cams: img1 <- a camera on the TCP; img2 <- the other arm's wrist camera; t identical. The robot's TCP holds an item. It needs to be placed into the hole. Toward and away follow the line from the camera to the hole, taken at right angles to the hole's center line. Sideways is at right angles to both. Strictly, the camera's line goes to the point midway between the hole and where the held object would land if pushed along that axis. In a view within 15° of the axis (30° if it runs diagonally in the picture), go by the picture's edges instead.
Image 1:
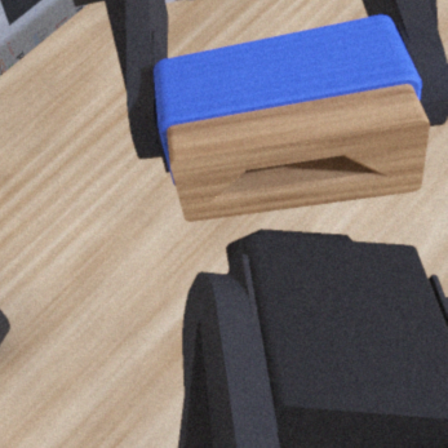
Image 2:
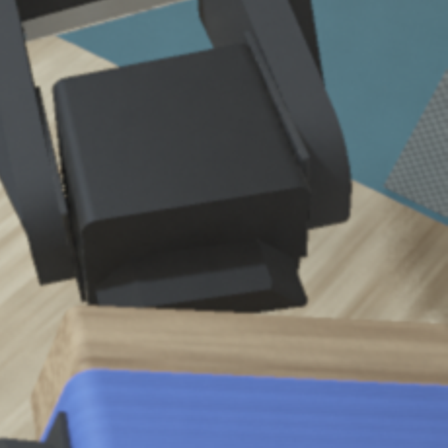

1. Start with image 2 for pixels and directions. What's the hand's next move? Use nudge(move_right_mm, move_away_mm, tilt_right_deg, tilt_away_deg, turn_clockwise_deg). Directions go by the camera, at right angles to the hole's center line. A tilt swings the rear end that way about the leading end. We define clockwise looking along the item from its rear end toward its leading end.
nudge(0.5, -3.8, -1, 1, -19)
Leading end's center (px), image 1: [299, 239]
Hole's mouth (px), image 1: [295, 176]
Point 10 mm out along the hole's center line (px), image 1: [307, 221]
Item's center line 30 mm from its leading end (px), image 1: [341, 410]
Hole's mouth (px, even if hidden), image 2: [229, 366]
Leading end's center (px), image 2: [206, 309]
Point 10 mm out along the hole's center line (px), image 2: [207, 298]
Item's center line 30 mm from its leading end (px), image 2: [157, 141]
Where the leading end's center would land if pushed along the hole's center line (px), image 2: [230, 384]
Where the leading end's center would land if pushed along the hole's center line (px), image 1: [287, 189]
